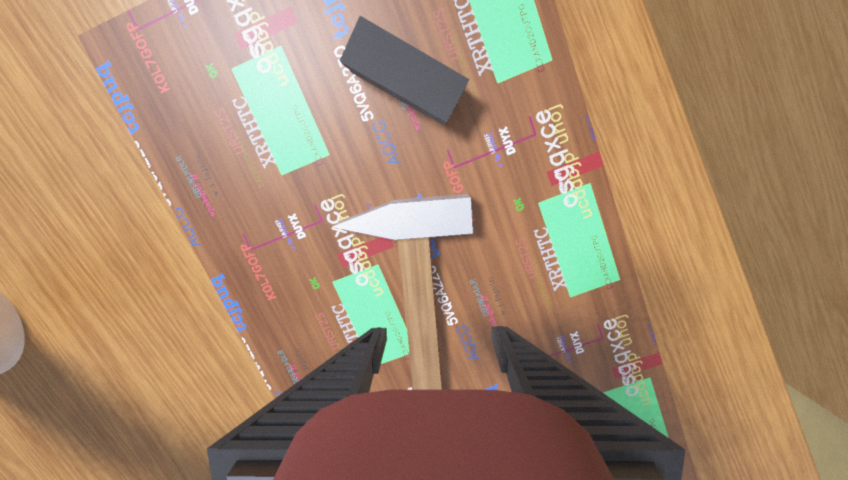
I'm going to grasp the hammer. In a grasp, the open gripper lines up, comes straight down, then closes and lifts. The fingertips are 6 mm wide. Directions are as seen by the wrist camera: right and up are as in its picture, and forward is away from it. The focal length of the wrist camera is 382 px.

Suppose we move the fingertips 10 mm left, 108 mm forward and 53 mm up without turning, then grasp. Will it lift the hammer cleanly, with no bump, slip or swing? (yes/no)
no

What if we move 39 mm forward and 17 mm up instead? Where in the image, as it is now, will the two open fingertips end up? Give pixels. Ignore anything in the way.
(394, 284) and (478, 283)

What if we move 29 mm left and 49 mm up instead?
(322, 222) and (425, 220)

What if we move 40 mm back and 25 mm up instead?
(375, 287) and (512, 285)

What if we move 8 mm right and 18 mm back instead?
(402, 344) and (519, 343)

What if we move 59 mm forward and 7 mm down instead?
(396, 321) and (473, 320)

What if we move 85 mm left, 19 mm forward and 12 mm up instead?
(219, 299) and (310, 298)

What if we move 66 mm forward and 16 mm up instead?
(397, 281) and (472, 280)

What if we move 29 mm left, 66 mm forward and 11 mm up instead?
(350, 290) and (424, 289)
